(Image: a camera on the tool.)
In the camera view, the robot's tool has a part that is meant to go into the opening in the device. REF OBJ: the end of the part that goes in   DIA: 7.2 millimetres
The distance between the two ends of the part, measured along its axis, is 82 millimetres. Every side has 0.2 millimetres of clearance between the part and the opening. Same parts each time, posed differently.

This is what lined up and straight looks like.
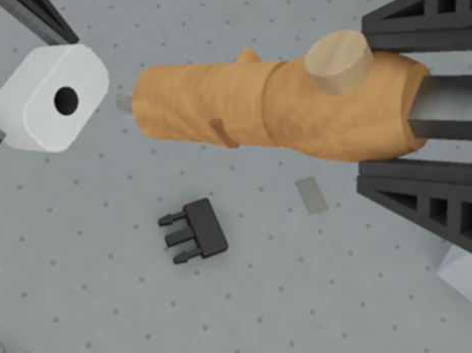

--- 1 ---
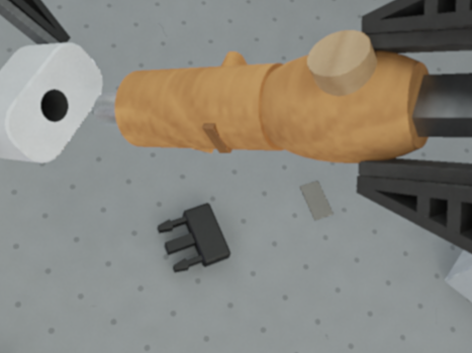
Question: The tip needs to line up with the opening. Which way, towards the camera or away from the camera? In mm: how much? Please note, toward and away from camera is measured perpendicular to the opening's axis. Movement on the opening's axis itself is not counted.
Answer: Towards, 5 mm

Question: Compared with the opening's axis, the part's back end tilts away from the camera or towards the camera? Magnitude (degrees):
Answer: Away, 6°

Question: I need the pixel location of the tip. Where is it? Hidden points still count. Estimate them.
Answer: [104, 109]

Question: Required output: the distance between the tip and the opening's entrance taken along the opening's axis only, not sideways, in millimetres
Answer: 12 mm

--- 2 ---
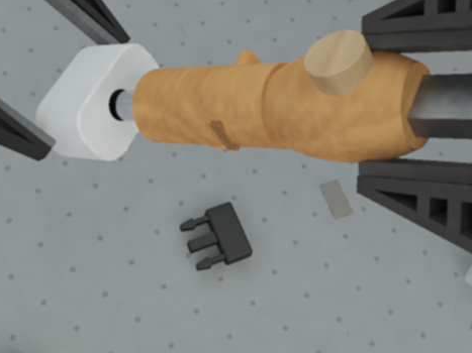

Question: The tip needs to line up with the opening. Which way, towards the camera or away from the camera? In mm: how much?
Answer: 0 mm

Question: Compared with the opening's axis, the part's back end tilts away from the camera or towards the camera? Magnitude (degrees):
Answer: 0°

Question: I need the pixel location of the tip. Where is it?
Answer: [127, 105]

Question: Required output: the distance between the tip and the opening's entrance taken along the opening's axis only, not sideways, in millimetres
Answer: 2 mm

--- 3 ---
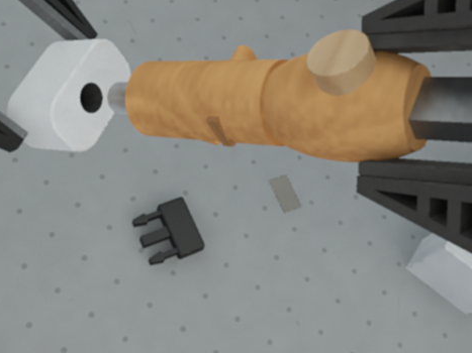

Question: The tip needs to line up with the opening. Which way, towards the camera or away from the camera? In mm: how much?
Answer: Away, 4 mm

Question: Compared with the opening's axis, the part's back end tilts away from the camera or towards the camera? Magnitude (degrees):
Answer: Towards, 3°

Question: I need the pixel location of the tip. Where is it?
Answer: [118, 97]

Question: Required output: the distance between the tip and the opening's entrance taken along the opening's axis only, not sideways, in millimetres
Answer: 12 mm
